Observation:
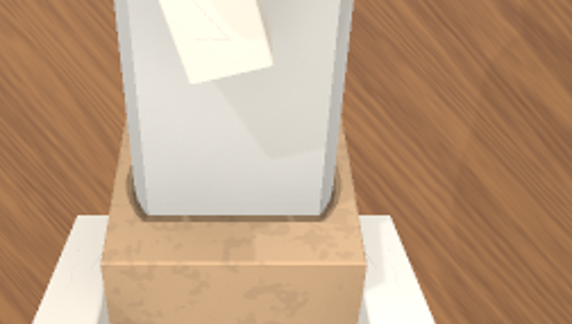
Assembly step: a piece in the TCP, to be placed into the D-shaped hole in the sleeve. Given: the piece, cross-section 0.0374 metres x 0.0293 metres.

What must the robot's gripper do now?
It's lined up and straight, so push it straight in.
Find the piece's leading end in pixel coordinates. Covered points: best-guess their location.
(233, 177)
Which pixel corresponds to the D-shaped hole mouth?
(233, 178)
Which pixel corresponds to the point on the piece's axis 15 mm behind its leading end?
(233, 112)
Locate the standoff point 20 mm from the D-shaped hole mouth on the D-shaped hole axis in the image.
(233, 89)
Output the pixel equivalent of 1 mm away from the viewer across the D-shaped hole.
3.4
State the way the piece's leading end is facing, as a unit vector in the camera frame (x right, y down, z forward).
[0.00, 0.74, 0.67]
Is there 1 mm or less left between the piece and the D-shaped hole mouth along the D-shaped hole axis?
Yes
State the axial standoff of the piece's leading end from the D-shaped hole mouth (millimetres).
0.1
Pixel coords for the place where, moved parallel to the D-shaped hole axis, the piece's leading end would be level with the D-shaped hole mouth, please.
(233, 178)
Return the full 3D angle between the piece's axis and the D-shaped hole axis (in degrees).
0
